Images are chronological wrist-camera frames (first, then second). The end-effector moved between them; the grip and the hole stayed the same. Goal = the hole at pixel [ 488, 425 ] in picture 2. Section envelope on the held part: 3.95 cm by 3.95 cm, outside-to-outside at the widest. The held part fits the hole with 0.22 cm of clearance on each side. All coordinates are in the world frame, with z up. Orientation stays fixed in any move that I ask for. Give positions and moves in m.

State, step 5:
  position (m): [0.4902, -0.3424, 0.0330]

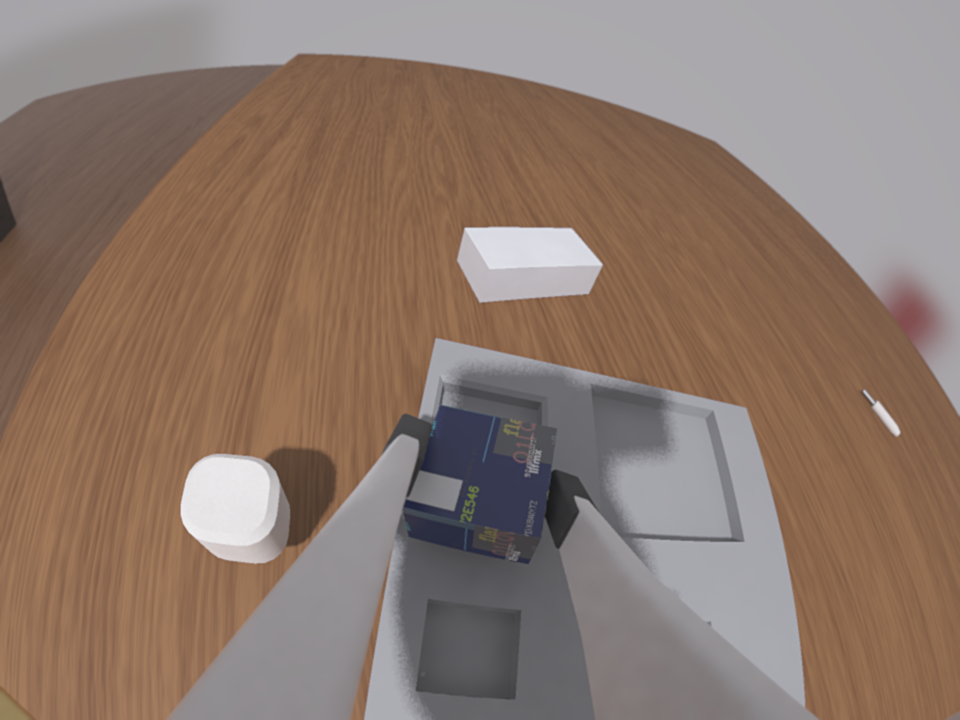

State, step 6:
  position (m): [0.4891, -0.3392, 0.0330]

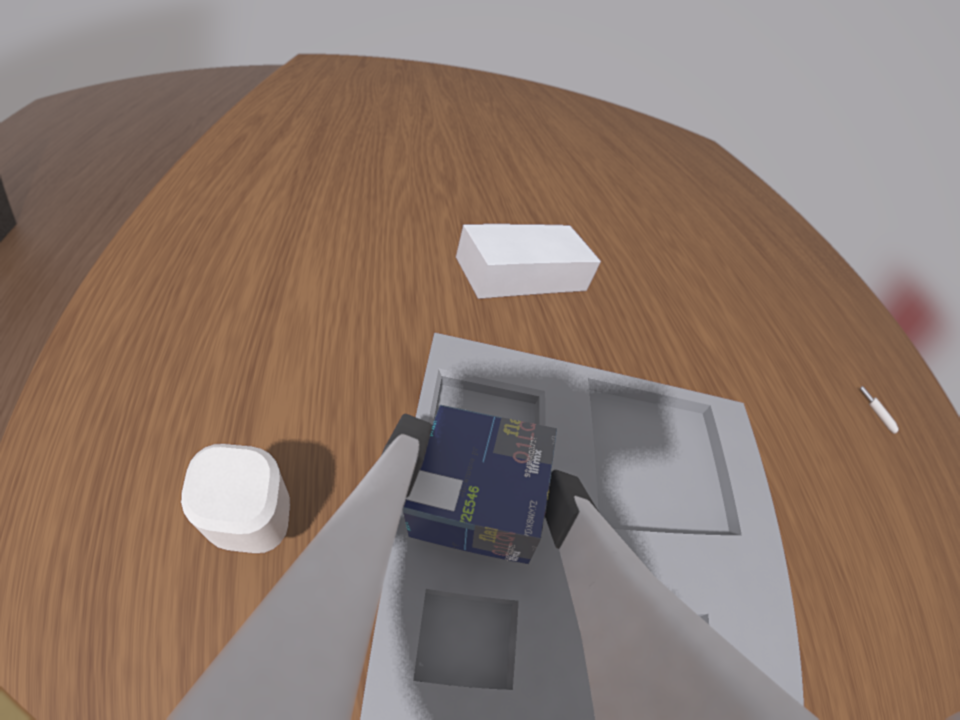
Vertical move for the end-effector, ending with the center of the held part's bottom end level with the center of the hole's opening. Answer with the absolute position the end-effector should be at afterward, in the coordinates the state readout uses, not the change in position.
[0.4891, -0.3392, 0.0271]
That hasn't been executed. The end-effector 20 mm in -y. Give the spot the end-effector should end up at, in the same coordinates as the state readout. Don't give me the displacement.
[0.4891, -0.3592, 0.0330]
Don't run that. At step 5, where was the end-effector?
[0.4902, -0.3424, 0.0330]
